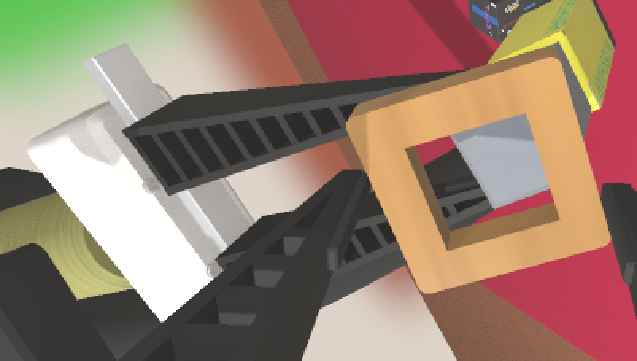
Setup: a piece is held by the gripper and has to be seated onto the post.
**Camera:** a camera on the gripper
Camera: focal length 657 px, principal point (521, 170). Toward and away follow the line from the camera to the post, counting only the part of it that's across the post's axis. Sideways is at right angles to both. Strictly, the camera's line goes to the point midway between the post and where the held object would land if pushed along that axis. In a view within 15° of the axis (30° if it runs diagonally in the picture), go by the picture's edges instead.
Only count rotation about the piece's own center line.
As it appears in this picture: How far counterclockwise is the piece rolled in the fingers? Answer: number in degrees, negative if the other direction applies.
21
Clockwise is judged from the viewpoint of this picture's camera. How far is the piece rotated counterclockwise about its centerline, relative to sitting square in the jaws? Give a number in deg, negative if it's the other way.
21
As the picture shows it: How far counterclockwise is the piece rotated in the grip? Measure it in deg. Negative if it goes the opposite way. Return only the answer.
21
